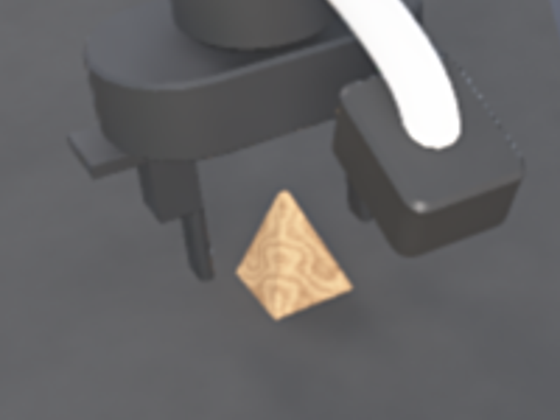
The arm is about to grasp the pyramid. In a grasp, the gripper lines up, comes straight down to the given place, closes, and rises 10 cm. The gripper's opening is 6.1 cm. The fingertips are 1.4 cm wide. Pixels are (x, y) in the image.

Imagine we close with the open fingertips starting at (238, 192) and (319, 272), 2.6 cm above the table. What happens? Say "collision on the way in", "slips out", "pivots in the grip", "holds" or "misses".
holds
